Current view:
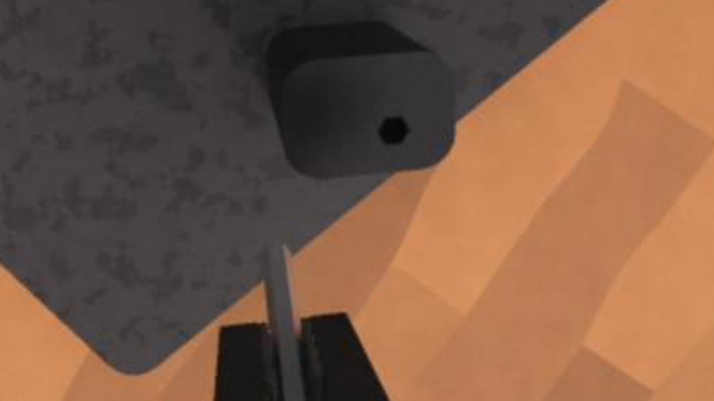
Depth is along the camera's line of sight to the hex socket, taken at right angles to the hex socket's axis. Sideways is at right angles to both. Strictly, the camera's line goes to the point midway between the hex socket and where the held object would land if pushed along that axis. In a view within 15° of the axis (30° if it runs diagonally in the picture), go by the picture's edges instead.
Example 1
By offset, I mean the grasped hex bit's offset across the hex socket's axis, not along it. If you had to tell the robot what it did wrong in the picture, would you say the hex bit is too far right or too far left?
I'd say it's too far left.

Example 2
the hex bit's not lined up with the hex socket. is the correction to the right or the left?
to the right

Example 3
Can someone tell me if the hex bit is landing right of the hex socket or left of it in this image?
It's landing left of it.

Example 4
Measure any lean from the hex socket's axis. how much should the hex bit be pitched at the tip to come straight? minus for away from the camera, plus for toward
-9°

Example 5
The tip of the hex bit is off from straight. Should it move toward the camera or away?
away

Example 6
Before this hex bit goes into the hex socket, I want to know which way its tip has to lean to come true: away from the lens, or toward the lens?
Away from the lens

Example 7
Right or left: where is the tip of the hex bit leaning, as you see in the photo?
right

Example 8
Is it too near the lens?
No
